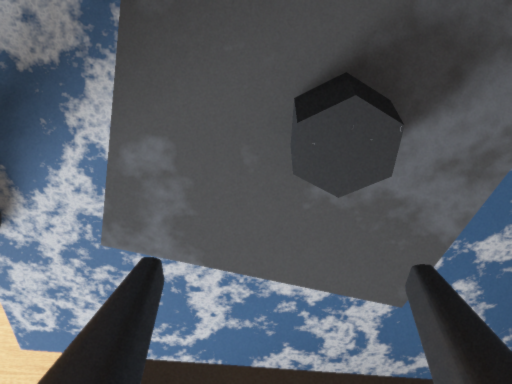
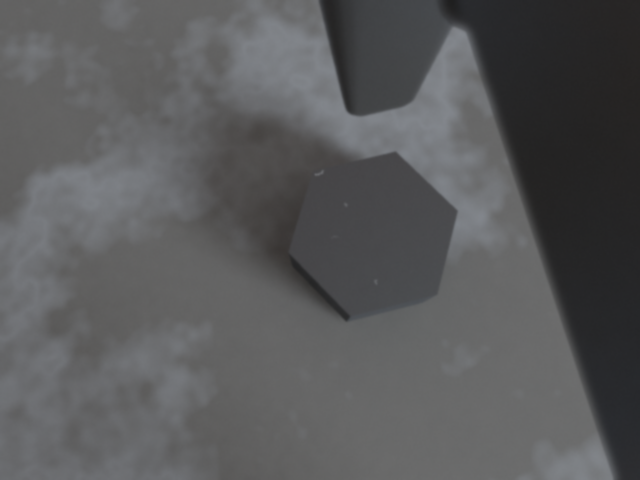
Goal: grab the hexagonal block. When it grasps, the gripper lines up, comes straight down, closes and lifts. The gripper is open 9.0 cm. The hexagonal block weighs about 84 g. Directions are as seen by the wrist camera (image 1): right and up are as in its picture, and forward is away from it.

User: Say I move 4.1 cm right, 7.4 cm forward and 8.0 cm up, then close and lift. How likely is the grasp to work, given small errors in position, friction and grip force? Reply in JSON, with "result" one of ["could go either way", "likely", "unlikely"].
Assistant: {"result": "could go either way"}
